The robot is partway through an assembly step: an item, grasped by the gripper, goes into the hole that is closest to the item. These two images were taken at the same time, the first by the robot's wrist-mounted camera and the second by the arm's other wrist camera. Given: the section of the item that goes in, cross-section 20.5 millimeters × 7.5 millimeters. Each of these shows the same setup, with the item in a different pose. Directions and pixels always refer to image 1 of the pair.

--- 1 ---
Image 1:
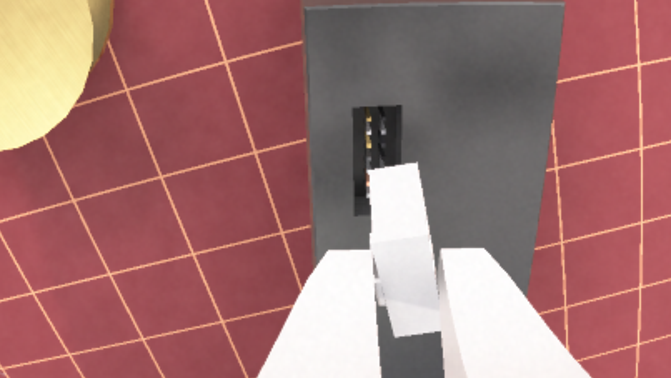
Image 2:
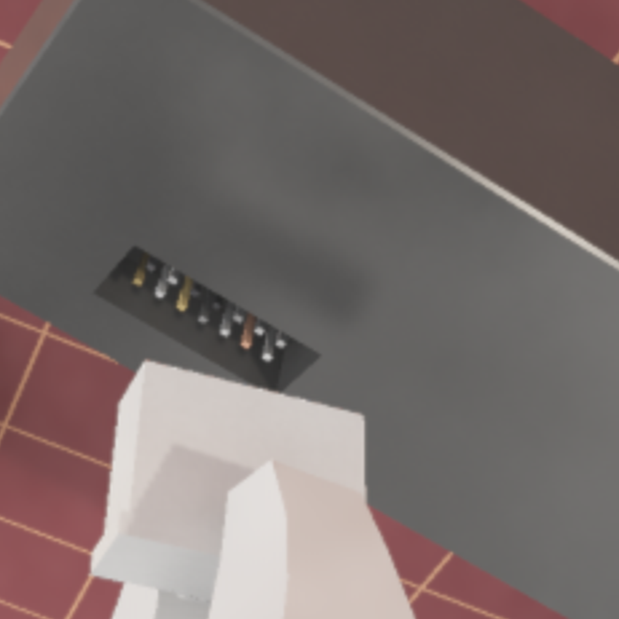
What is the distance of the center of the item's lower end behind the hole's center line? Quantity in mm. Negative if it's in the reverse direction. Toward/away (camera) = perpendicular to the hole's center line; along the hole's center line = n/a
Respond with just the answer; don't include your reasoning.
+4.6
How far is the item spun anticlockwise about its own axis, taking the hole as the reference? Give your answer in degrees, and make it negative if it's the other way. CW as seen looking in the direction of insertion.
+11
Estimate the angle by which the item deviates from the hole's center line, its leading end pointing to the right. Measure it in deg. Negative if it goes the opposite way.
+6
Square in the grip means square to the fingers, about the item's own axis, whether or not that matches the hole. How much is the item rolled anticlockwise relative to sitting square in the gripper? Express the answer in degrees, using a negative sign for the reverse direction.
+11
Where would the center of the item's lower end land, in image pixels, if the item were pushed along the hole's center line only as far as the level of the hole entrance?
[394, 181]
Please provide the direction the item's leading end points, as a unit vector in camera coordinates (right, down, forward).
[-0.01, -0.71, 0.70]

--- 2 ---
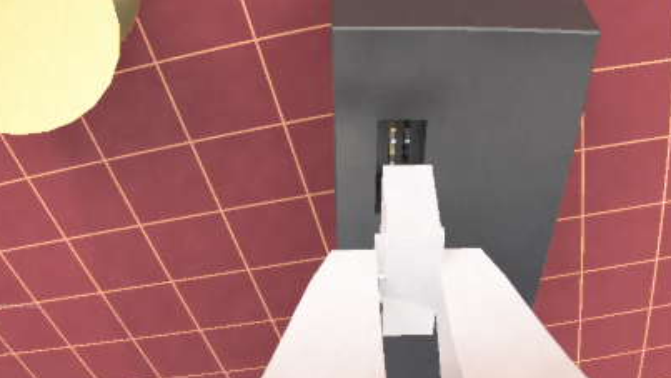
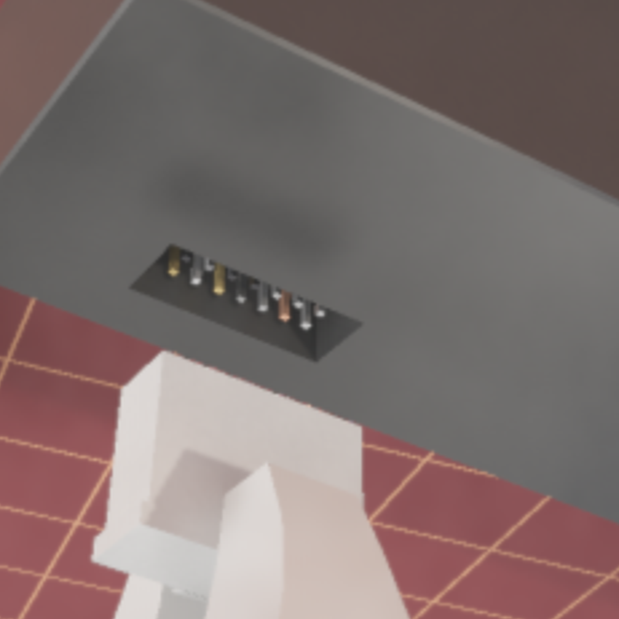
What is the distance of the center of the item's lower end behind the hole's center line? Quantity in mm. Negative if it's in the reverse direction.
0.0
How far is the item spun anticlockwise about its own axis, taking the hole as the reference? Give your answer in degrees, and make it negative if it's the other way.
0
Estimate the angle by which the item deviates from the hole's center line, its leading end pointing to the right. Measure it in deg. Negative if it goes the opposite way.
0
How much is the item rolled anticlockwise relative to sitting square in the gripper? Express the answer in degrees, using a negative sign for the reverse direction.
0
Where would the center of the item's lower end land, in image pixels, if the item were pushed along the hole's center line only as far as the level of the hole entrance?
[399, 169]
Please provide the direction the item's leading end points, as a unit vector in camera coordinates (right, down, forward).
[-0.01, -0.71, 0.70]

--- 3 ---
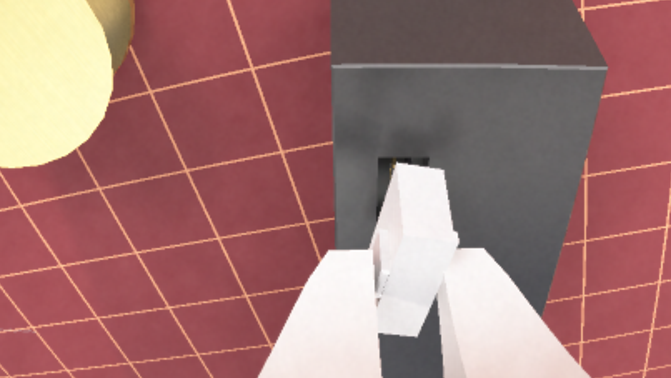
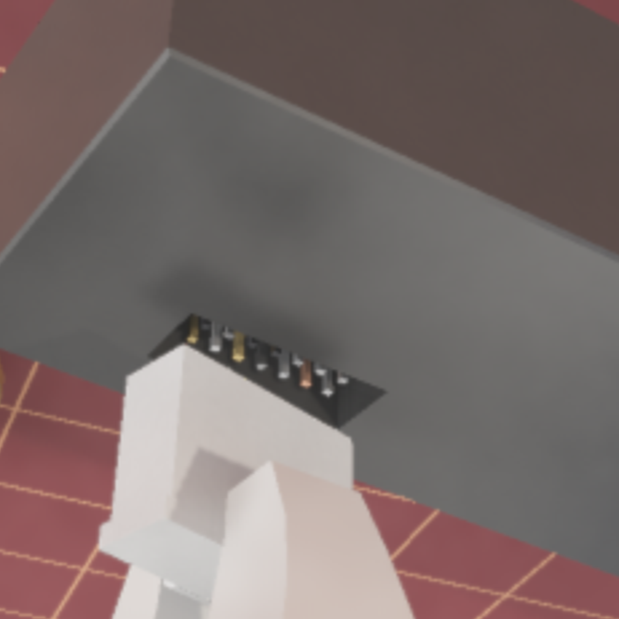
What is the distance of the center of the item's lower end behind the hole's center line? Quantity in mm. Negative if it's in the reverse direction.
-2.6
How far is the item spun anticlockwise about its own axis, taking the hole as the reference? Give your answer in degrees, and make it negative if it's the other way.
-12
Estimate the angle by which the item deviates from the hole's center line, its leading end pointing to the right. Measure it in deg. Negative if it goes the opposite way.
0
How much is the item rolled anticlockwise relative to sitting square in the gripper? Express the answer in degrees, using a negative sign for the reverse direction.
-12
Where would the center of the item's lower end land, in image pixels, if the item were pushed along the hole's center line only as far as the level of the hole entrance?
[401, 194]
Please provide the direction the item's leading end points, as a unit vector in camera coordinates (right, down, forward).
[-0.01, -0.71, 0.70]

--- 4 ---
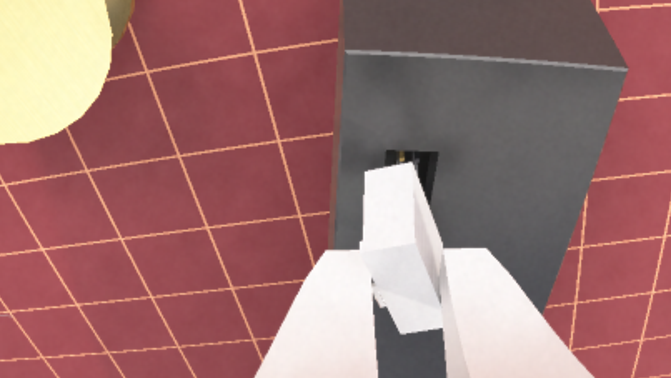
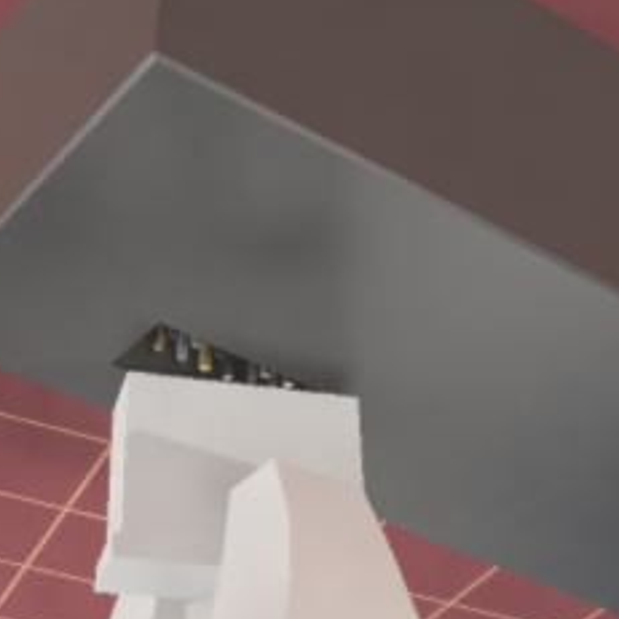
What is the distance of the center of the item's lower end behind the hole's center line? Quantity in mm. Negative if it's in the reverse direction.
+0.1
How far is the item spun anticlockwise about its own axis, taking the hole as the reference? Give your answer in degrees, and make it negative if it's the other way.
+21
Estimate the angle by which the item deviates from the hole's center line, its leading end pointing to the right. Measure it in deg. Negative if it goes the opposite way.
+3
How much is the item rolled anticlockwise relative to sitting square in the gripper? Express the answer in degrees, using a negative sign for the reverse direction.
+18
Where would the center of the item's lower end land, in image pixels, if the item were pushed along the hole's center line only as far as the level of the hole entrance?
[405, 201]
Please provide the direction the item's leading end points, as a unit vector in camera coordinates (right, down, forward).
[0.04, -0.77, 0.64]
